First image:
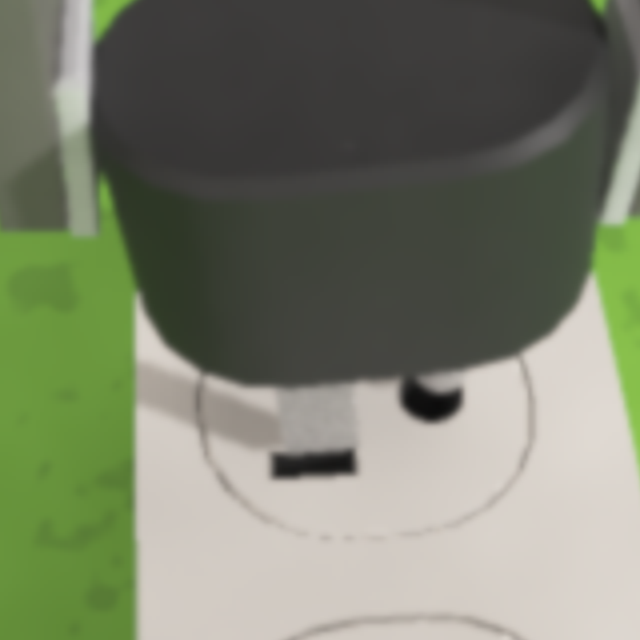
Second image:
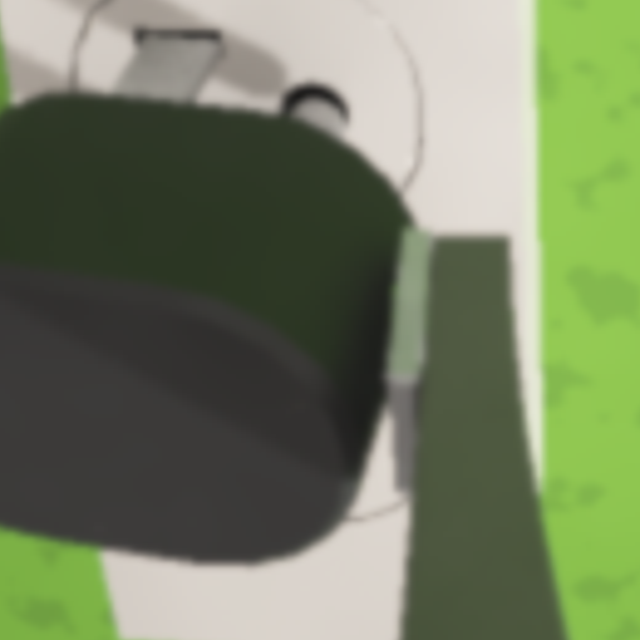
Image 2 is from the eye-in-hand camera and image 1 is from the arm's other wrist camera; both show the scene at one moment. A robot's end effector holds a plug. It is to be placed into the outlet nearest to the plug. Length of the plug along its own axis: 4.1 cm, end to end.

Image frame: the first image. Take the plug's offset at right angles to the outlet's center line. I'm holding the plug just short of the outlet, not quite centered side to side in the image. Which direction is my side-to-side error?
Rightward.
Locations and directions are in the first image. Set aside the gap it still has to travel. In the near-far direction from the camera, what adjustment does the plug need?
Move it nearer the camera.
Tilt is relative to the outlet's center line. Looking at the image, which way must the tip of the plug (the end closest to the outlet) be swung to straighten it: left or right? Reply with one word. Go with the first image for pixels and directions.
left
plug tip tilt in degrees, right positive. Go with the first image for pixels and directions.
6
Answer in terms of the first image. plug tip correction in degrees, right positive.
-6
